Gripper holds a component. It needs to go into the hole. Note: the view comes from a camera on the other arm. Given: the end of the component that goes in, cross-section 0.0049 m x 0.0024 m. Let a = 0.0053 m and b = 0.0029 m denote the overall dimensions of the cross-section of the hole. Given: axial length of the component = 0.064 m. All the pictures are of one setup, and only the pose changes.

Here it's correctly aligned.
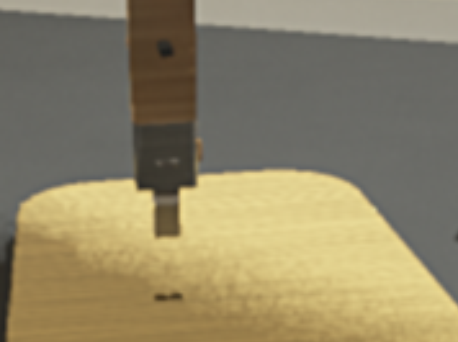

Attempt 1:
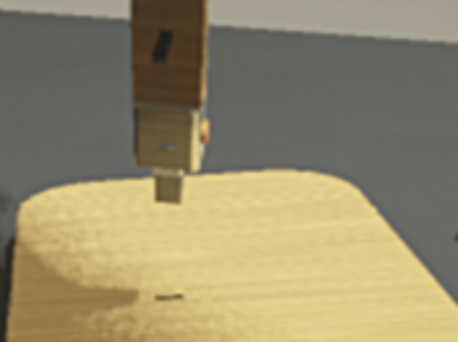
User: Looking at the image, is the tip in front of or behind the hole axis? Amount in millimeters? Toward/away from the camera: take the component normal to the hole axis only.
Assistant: in front, 2.4 mm
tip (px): (168, 199)
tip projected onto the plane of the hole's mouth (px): (171, 301)
